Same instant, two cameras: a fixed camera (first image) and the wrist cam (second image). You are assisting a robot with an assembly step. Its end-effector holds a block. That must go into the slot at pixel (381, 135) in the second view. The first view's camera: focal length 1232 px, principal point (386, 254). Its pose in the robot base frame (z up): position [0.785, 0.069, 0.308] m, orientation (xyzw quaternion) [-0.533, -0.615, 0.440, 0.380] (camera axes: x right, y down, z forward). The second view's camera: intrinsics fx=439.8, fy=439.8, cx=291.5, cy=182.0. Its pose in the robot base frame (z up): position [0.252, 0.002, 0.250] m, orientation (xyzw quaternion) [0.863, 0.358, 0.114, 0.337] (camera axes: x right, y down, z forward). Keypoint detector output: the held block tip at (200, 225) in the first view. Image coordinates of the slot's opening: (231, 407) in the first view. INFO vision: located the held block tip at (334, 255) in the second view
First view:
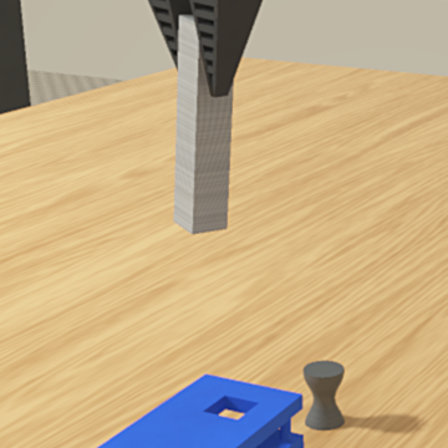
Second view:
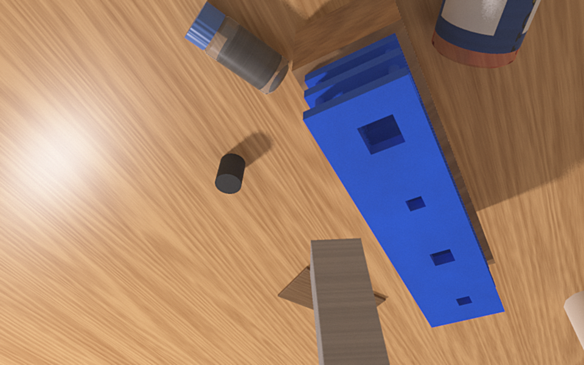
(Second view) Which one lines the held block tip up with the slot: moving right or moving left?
Right
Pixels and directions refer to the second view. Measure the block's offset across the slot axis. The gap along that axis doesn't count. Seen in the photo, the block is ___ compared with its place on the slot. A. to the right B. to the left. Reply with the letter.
B
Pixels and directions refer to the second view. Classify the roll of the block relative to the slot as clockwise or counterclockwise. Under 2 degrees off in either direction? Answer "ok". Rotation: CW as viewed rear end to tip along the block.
Clockwise
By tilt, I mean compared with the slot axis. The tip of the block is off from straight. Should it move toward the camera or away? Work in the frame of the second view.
toward
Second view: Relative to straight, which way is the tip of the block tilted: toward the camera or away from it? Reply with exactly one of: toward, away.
away
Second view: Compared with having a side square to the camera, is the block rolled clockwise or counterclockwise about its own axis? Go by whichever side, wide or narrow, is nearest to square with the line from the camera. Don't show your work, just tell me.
Clockwise
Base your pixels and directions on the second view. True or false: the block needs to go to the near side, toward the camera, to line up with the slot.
False
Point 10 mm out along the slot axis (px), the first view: (230, 384)
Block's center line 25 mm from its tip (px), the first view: (202, 165)
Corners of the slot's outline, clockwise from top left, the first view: (202, 411), (224, 395), (259, 402), (237, 419)
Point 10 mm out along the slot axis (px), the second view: (383, 149)
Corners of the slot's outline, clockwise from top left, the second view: (356, 128), (392, 113), (405, 141), (370, 155)
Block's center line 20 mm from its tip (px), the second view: (343, 309)
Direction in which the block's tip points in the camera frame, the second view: [-0.04, -0.63, 0.78]
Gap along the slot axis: 69.9 mm
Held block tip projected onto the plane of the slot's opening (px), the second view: (330, 129)
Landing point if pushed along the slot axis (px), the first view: (209, 386)
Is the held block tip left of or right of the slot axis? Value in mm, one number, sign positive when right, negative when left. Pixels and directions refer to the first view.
-8.4
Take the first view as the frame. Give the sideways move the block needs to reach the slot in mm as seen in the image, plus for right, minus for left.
+8.4 mm
